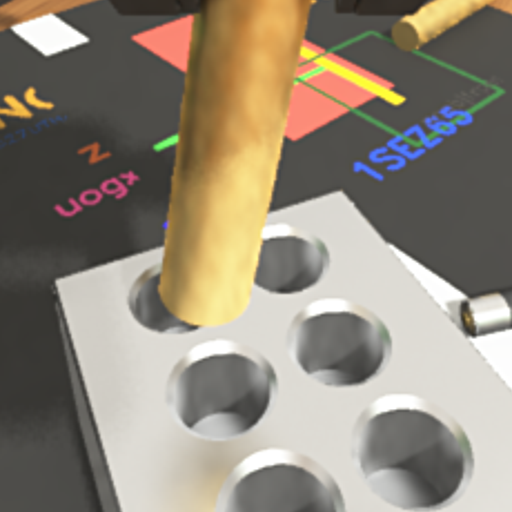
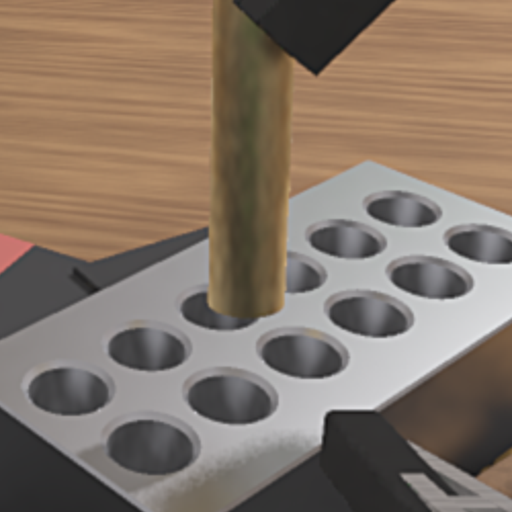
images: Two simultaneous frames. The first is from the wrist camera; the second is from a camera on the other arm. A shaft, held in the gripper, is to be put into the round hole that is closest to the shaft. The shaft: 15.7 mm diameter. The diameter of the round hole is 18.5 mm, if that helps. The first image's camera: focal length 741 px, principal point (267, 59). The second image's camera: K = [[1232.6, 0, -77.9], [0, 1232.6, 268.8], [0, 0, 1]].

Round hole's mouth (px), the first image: (221, 387)
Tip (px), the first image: (205, 289)
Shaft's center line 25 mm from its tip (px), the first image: (224, 175)
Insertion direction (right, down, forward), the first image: [0.00, 0.87, 0.49]
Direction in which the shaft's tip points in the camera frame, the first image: [-0.16, 0.86, 0.48]
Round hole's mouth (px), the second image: (229, 394)
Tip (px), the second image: (246, 302)
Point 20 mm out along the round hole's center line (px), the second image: (238, 321)
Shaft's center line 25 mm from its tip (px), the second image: (249, 191)
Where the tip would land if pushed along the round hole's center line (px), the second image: (234, 400)
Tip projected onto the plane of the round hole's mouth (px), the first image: (210, 388)
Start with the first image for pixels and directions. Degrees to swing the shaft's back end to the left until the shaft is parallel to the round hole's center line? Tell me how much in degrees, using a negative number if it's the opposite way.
9
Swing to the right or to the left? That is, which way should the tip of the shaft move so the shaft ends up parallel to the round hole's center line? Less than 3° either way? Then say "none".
Right
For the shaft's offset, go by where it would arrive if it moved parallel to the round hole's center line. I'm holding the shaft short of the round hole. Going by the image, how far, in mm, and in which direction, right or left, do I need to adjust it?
2.1 mm, right
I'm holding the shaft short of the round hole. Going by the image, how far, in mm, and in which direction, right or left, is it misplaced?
2.1 mm, left
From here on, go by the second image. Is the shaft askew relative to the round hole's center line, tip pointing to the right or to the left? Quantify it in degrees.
Right, 5°
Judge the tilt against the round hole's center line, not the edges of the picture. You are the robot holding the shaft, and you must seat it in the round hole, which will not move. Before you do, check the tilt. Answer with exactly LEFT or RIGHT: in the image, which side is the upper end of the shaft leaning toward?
LEFT
